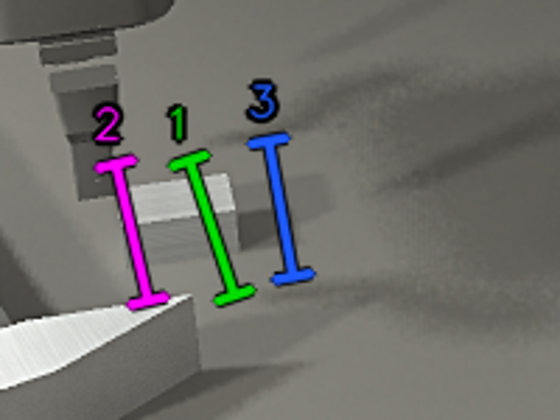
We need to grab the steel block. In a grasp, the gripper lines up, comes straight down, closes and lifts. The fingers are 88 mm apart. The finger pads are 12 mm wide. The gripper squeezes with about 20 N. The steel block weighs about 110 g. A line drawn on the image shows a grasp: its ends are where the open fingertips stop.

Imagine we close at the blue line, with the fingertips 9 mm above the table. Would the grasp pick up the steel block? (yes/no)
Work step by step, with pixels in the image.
Open fingertips: (268, 141) and (293, 276)
Way in: clear.
Between the pads: nothing. They close 9 mm to the side of it.
Answer: no
